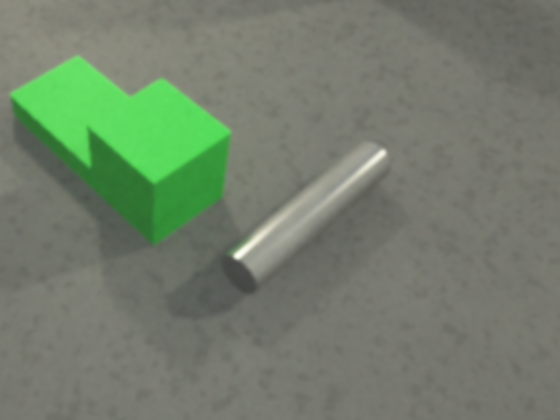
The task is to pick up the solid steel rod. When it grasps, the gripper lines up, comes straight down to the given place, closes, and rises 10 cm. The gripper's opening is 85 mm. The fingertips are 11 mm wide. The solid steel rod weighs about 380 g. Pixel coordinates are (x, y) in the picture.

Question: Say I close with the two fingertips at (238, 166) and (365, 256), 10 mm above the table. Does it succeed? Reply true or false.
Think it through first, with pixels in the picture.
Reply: Way in: clear.
The fingers overlap it by 14 mm from their tips.
Width at the pads: 23 mm
Once gripped, the pads press on it head-on.
Weight: about 380 g
Center of mass: (308, 214), 1 mm horizontally from the middle of where it's gripped
The pads can hold that.
Answer: true
